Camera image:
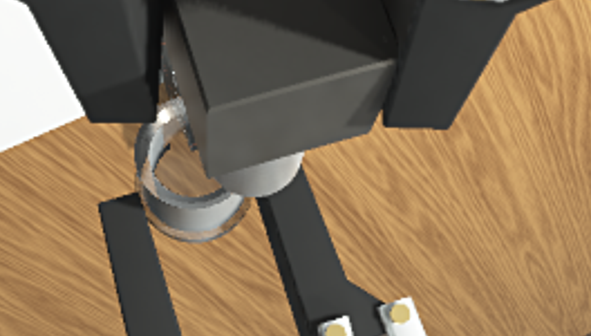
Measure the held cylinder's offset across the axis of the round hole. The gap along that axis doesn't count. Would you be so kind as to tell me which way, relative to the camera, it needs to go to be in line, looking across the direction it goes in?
Away from the camera
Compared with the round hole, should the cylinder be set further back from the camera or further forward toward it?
Further back
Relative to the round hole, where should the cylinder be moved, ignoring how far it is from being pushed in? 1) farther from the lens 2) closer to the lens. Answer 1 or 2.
1
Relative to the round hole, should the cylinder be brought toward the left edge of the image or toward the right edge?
It should be brought toward the left edge.
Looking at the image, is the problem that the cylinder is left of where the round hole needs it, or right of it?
It's right of it.
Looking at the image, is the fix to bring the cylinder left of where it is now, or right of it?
The fix is to bring it left.
